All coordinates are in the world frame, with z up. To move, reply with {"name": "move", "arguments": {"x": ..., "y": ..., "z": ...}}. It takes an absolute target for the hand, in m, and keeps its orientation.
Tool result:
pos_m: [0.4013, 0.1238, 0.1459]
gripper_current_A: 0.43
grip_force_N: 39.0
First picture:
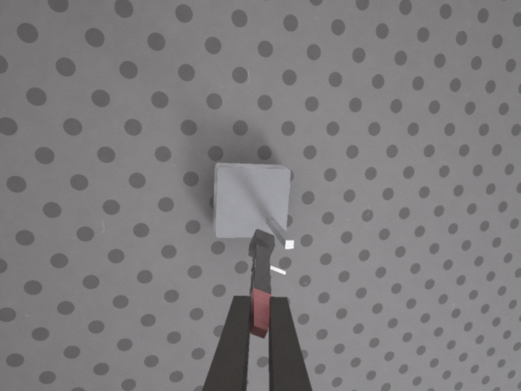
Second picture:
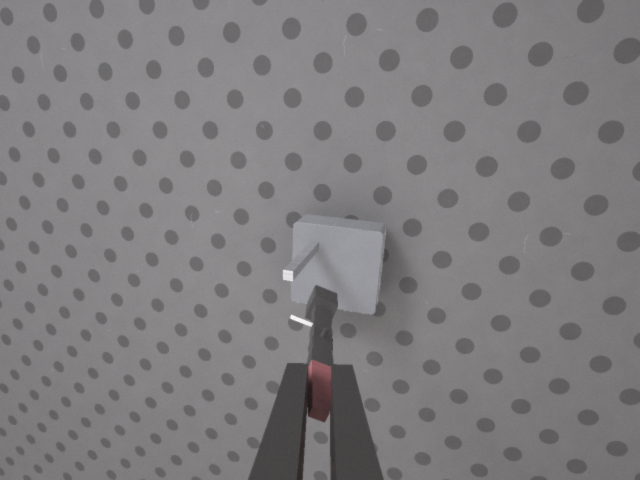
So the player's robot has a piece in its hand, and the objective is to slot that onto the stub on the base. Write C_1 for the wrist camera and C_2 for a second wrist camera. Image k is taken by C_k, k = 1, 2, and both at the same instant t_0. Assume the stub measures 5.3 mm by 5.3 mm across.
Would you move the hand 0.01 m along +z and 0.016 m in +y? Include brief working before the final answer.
Now at [0.4013, 0.1238, 0.1459]
Move by [0.0000, 0.0160, 0.0100]
x: 0.4013 + 0.0000 = 0.4013
y: 0.1238 + 0.0160 = 0.1398
z: 0.1459 + 0.0100 = 0.1559
So: {"name": "move", "arguments": {"x": 0.4013, "y": 0.1398, "z": 0.1559}}
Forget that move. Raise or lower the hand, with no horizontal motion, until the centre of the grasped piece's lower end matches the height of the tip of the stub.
{"name": "move", "arguments": {"x": 0.4013, "y": 0.1238, "z": 0.1386}}
